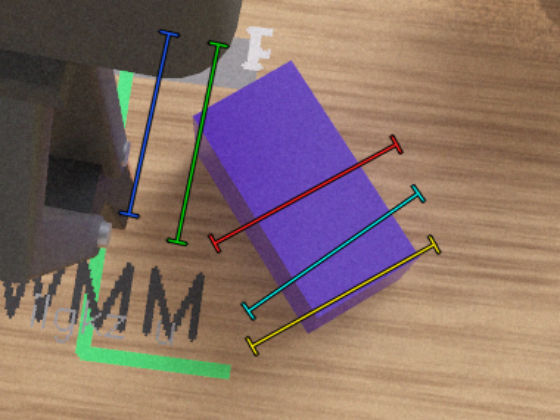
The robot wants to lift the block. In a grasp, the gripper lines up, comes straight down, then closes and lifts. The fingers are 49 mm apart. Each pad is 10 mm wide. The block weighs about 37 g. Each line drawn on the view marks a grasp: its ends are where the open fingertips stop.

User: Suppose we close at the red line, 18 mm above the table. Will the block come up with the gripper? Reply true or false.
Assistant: true
